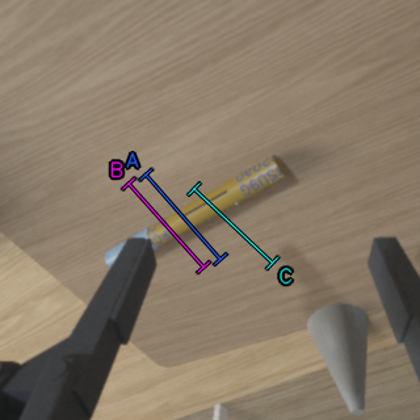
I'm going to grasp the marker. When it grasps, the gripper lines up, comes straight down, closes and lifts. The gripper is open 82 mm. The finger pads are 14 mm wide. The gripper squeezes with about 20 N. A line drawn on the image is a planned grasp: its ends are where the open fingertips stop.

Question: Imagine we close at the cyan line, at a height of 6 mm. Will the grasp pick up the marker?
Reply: Yes.
